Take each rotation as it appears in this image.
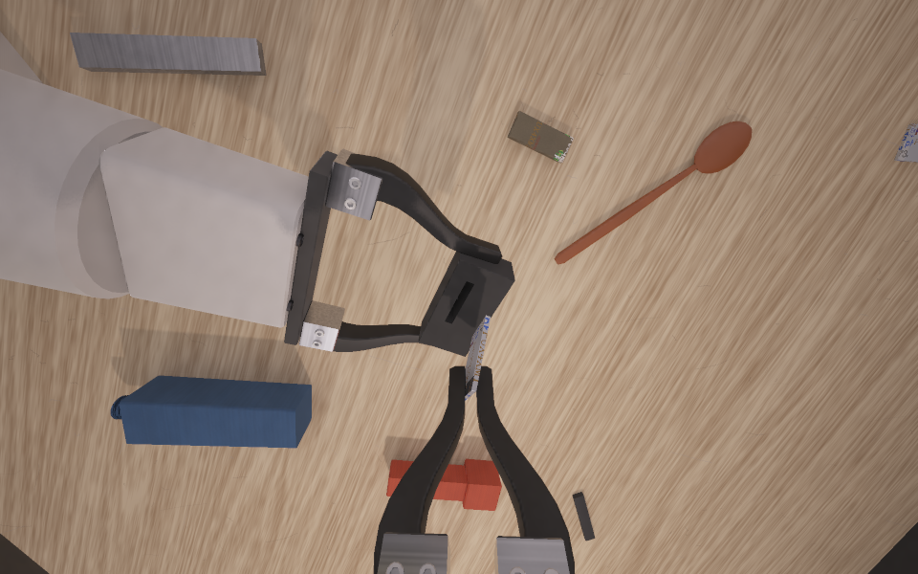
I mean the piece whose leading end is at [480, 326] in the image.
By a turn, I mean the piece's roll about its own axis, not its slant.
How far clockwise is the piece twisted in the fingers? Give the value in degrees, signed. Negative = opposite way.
13.8
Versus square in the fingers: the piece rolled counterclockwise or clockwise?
clockwise
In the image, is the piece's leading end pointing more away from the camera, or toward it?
away
